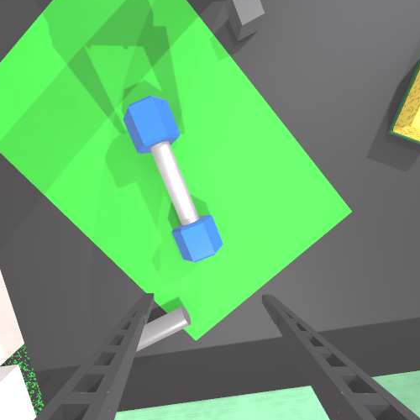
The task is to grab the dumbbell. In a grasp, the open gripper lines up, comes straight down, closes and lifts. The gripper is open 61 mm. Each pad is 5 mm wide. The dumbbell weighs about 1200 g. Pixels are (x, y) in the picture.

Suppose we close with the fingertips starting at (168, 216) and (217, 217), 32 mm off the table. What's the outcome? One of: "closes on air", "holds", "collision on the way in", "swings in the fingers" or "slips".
slips
